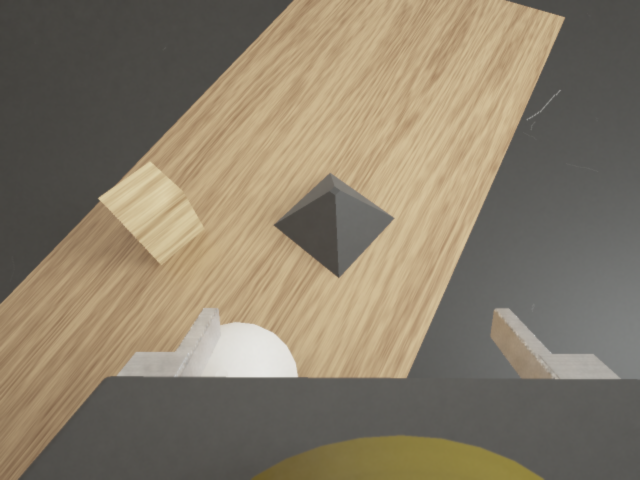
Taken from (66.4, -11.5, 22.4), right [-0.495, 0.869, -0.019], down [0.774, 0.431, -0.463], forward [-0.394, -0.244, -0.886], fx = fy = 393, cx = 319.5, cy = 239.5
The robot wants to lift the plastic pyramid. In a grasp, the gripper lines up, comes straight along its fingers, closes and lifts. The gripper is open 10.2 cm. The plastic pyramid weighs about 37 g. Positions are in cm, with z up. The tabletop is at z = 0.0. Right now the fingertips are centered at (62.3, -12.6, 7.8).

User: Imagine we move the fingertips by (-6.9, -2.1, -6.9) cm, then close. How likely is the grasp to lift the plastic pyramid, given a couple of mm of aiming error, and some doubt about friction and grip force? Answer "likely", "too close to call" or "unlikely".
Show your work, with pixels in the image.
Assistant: Open fingertips: (286, 240) and (453, 239)
Their height above the table: 0.9 cm
Way in: clear.
The fingers overlap it by 0.8 cm from their tips.
They meet a corner or a slope.
That's too steep for friction to hold.
Answer: unlikely

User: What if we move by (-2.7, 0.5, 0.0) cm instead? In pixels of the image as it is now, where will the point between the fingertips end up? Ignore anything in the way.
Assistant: (396, 271)

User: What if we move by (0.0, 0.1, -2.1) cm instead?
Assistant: (353, 336)
